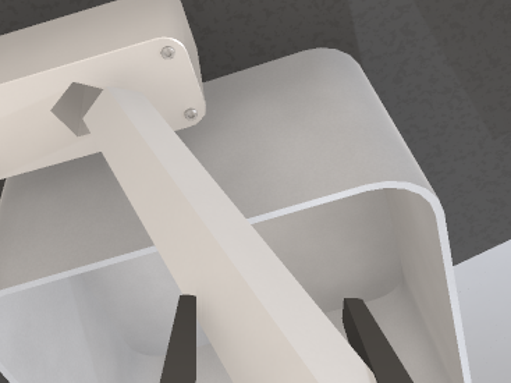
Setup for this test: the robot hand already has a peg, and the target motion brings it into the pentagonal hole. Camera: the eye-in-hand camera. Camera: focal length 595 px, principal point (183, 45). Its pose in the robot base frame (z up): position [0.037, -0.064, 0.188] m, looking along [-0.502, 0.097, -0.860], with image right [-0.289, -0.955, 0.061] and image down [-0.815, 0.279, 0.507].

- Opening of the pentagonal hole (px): (86, 109)
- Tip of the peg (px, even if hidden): (114, 111)
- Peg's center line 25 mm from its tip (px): (142, 153)
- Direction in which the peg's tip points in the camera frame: [-0.40, -0.35, 0.84]
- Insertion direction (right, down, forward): [-0.06, -0.51, 0.86]
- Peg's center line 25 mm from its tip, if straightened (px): (110, 168)
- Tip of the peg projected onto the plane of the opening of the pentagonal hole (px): (115, 98)
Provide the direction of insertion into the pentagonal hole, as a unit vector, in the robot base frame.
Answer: [0.00, 0.00, -1.00]
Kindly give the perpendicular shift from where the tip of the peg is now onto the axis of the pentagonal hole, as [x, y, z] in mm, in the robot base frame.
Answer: [-1.2, 10.1, 0.0]
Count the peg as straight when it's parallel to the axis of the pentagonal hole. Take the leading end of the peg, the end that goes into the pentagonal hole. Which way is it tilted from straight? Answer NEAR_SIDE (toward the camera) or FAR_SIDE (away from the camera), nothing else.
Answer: FAR_SIDE
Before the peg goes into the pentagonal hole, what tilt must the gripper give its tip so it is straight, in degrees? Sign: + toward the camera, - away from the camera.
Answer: +11°
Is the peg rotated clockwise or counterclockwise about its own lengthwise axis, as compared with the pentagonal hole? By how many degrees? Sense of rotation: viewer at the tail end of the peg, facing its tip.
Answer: 4° clockwise
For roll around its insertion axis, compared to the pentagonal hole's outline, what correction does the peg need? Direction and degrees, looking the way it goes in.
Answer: Counterclockwise 4°
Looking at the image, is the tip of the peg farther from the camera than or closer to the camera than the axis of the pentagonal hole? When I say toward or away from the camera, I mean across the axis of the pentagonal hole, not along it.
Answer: Closer
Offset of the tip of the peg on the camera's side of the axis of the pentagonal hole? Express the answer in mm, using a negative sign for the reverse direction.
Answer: +5.4
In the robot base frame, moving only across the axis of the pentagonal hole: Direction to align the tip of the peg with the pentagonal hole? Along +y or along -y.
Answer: +y
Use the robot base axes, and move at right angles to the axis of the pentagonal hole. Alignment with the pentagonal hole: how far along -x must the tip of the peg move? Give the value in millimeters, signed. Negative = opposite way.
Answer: +1.2
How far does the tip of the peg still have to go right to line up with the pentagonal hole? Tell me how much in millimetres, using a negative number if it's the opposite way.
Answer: -8.6
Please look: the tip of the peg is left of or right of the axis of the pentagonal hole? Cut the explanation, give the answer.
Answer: Right
